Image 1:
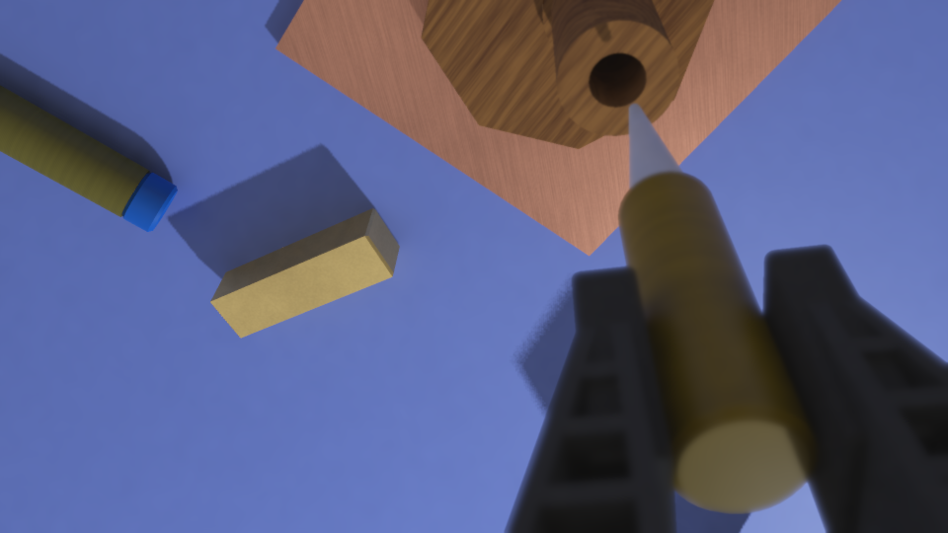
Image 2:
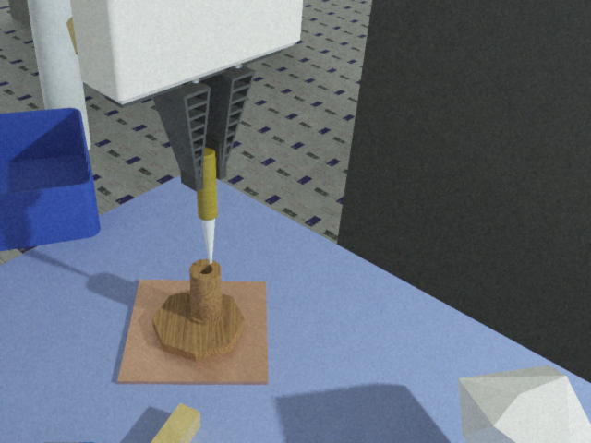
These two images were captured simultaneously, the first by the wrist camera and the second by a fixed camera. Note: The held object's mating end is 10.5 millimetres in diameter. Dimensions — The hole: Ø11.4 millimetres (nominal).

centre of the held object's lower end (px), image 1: x=634, y=108
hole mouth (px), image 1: x=617, y=80
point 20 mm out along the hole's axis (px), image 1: x=627, y=122
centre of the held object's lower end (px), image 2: x=210, y=262
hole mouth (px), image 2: x=205, y=269
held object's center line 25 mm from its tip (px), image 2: x=209, y=236
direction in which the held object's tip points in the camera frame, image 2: [-0.04, 0.82, 0.57]
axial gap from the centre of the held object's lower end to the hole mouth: 7.3 mm
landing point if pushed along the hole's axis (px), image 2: x=210, y=269
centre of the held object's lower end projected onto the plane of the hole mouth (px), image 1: x=630, y=93
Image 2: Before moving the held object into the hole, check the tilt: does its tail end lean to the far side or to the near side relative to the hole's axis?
far side
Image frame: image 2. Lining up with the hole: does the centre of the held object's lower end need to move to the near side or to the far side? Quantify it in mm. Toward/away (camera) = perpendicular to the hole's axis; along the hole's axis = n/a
0.8 mm to the far side
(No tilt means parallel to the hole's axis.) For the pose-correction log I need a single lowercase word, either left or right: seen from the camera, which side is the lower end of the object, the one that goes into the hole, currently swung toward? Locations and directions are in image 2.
right
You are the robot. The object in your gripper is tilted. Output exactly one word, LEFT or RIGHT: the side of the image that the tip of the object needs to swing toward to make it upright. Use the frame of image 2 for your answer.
LEFT
